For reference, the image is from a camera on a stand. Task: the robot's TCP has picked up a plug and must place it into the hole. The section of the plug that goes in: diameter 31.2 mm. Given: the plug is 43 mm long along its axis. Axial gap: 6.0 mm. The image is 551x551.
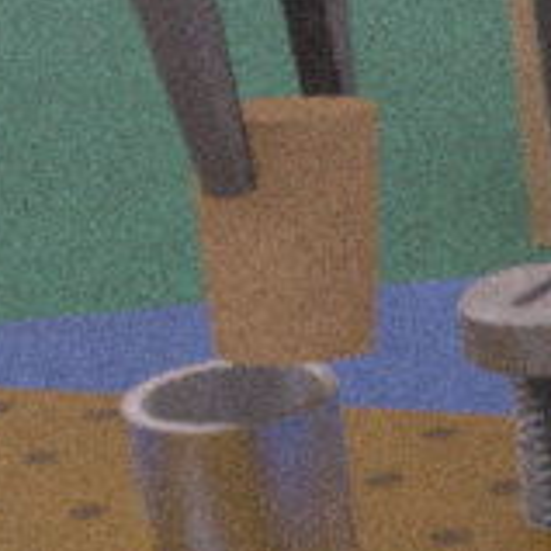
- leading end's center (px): [294, 350]
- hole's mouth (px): [230, 393]
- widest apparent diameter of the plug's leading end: 160 px
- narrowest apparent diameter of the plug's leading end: 29 px
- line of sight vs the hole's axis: 71.4°
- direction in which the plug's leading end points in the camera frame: [0.04, 0.99, 0.15]
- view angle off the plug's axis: 79.4°
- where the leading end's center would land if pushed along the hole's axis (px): [298, 382]
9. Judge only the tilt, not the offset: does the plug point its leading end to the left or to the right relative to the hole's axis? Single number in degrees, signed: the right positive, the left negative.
-4.0
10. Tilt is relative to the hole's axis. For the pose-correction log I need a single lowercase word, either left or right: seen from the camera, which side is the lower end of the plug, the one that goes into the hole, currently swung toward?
left
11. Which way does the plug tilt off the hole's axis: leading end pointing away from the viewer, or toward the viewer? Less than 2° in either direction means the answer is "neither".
toward
